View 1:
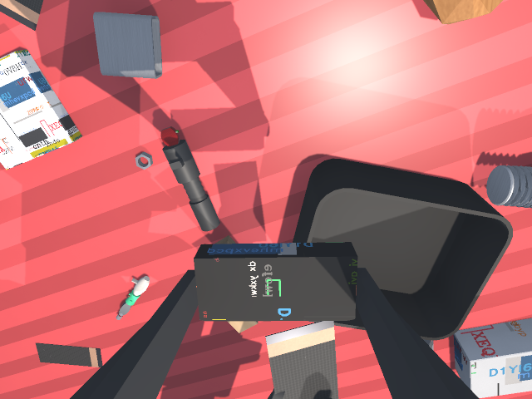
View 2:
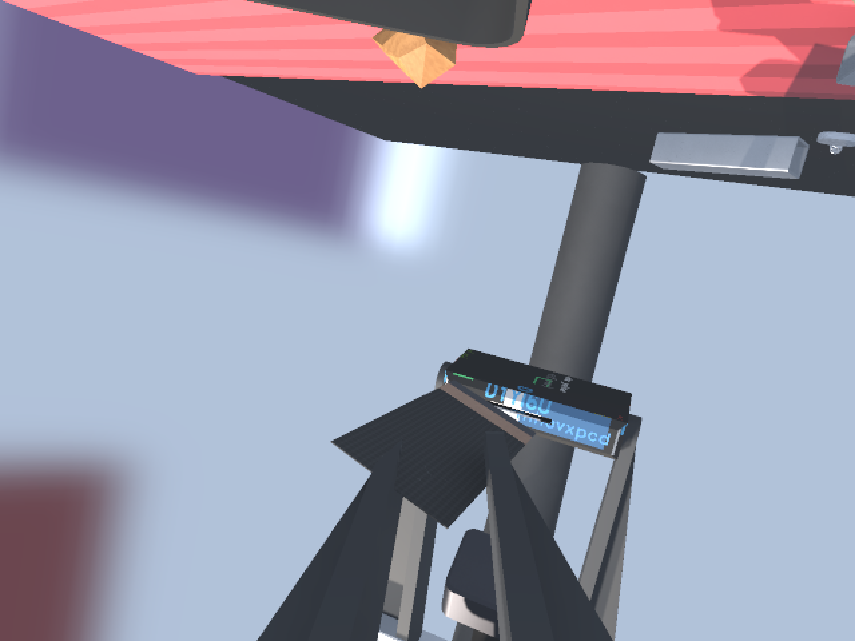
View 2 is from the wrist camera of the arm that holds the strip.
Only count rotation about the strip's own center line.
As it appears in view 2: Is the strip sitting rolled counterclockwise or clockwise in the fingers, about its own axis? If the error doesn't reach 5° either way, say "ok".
Clockwise
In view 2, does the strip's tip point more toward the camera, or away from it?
Away
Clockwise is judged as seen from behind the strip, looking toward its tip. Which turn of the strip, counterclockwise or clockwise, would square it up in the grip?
Counterclockwise
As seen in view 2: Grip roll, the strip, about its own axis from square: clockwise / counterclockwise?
Clockwise
